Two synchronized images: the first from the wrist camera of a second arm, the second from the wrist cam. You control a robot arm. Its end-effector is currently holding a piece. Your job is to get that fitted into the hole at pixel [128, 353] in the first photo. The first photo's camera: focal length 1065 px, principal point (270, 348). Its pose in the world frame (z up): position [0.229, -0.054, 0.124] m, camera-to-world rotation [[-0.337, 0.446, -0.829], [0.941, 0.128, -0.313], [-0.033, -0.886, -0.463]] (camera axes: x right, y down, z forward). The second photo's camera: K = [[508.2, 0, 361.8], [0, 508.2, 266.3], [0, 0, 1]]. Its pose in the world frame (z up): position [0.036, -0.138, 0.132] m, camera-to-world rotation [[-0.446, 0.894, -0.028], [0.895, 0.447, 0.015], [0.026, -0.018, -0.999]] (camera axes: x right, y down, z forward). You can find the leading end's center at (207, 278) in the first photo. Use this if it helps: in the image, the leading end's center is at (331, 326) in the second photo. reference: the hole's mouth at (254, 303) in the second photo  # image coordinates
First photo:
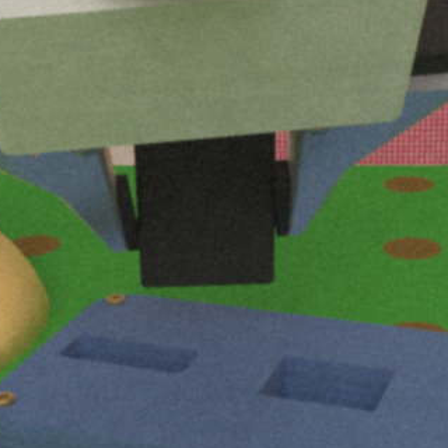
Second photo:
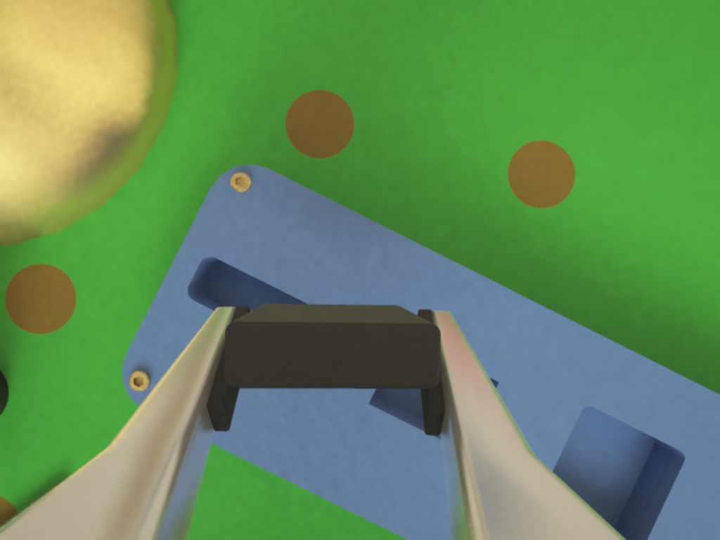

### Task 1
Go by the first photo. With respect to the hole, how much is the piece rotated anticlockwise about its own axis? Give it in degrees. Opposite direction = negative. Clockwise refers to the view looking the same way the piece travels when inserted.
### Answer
25
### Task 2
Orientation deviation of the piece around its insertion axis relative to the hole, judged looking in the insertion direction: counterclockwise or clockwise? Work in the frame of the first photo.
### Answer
counterclockwise
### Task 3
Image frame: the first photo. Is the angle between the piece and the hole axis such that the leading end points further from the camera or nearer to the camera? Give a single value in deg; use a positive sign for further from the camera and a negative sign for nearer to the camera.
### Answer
1
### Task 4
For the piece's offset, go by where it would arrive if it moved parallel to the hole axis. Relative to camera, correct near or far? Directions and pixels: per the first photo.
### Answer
Far
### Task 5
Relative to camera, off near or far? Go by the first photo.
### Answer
Near
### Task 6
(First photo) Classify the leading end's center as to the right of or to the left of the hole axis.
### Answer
right
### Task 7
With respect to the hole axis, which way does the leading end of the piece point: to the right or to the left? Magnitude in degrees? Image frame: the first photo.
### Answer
left, 2 degrees
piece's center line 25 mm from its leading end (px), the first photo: (204, 160)
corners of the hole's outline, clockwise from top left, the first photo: (56, 355), (79, 334), (201, 351), (181, 374)
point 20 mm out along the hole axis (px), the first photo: (119, 267)
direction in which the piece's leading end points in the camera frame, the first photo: [-0.01, 0.88, 0.47]
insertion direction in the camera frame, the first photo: [0.03, 0.89, 0.46]
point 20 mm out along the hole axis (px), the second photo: (233, 309)
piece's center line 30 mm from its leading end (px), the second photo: (333, 353)
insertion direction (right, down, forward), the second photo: [-0.03, 0.02, 1.00]
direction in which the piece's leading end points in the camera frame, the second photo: [-0.07, 0.00, 1.00]
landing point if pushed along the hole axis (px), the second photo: (334, 318)
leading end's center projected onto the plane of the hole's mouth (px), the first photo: (212, 353)
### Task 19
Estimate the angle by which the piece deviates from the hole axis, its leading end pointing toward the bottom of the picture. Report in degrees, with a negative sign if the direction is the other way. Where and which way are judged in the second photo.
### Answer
-1
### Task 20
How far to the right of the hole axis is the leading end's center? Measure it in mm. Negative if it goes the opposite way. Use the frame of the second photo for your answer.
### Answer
17.7
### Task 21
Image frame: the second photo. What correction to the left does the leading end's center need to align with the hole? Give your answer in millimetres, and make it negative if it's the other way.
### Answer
17.7
